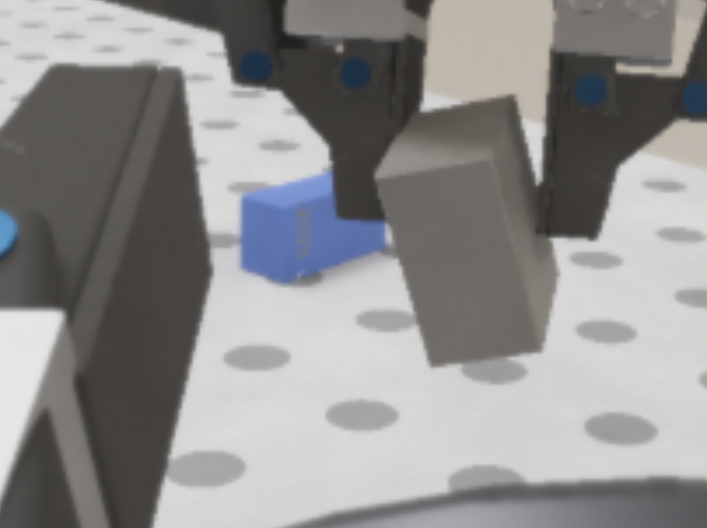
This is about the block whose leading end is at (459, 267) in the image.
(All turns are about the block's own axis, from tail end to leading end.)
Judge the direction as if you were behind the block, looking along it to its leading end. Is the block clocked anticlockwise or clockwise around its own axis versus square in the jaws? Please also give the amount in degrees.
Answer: clockwise, 15°
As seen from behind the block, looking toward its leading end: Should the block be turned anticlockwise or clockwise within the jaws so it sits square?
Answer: anticlockwise
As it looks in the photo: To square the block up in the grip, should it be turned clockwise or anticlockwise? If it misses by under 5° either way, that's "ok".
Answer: clockwise
